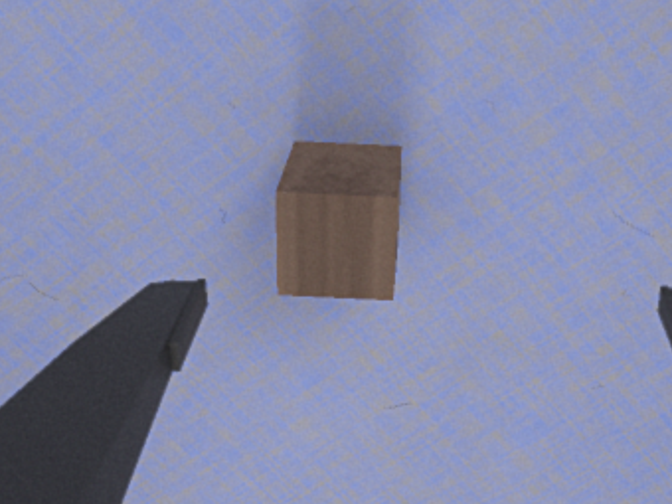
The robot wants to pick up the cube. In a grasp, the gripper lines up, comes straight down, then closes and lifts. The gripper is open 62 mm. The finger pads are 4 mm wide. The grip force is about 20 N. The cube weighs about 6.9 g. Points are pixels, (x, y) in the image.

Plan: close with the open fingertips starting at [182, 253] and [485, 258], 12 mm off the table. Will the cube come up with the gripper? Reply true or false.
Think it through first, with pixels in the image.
Way in: clear.
The fingers overlap it by 11 mm from their tips.
Width at the pads: 22 mm
Once gripped, the pads press on it head-on.
Weight: about 6.9 g
Center of mass: [342, 217], 9 mm horizontally from the middle of where it's gripped
The pads can hold that.
Answer: true
